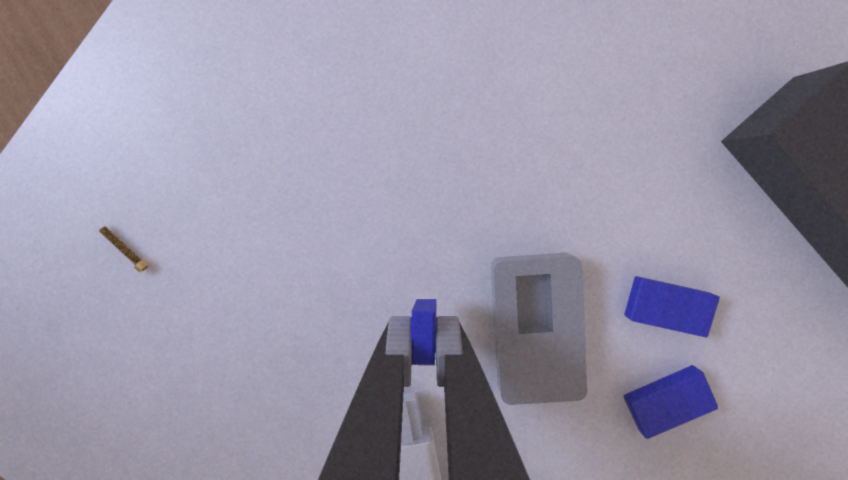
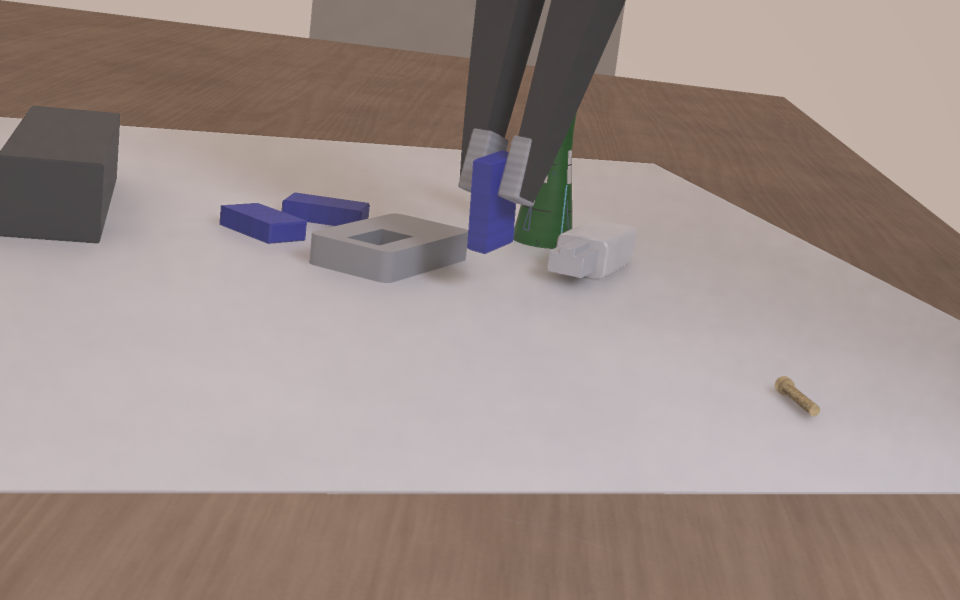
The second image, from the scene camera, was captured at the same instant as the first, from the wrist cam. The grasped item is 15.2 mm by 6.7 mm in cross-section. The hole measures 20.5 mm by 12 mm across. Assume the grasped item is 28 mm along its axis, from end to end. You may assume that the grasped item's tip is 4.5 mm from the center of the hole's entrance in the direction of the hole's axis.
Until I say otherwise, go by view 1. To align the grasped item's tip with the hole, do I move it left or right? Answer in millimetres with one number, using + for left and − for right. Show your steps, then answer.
Leading end at [426, 321], hole at [534, 304]
Gap along the axis ≈ 4.5 mm
Pushed straight in, it lands at [426, 317]
Its miss has a component of 106.2 px left
Scale that way ≈ 2.9 px/mm
Offset = 106.2 / 2.9 = 36.6 mm
=> -36.6
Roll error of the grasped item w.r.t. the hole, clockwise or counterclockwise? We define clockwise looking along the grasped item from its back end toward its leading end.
Clockwise
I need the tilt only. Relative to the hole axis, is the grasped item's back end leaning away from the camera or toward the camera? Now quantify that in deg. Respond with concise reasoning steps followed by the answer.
If it were straight, the grasped item would be seen about 16° from end-on
It's seen about 10° from end-on
Its back end leans 16 - 10 = 6° toward the camera, so its leading end points away from the camera
=> Toward, 6°
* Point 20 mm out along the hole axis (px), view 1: [547, 320]
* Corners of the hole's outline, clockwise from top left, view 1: [515, 276], [550, 273], [553, 331], [518, 334]
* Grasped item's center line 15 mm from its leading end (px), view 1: [424, 329]
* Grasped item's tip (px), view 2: [490, 246]
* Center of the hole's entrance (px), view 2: [380, 237]
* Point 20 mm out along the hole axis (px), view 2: [387, 173]
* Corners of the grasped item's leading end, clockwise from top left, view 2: [469, 250], [495, 239], [510, 243], [484, 254]
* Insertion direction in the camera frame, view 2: [-0.12, 0.96, 0.25]
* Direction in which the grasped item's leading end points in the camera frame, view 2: [-0.07, 0.93, 0.35]
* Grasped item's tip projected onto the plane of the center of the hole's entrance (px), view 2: [488, 261]
